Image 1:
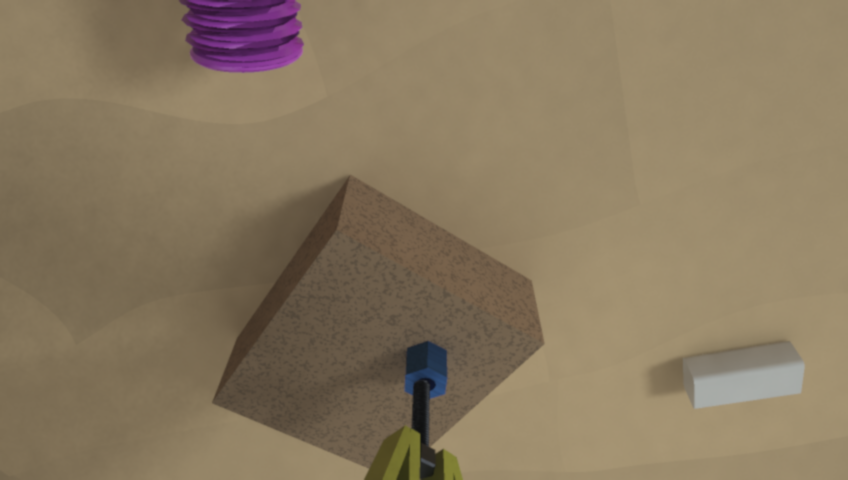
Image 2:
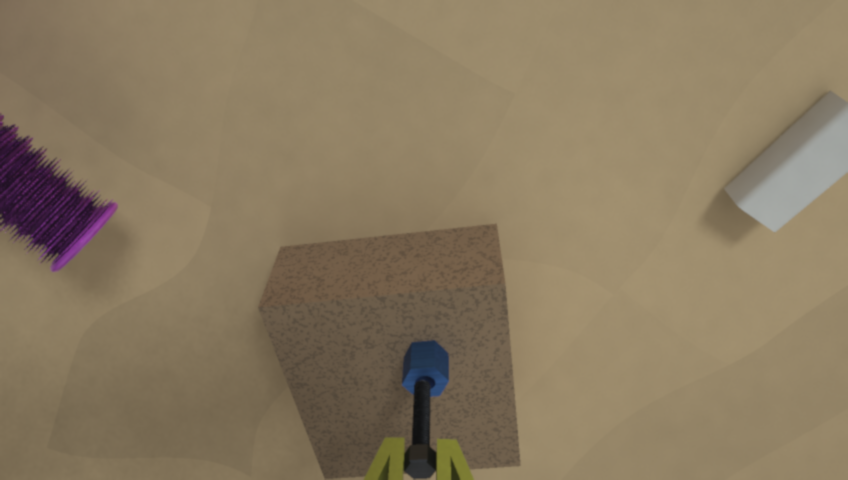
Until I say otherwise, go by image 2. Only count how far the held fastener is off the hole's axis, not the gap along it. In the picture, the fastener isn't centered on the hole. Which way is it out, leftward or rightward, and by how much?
Leftward, 0.7 mm
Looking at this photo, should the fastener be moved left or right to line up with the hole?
It should be moved right.
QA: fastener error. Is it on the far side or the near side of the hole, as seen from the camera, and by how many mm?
Far side, 0.7 mm
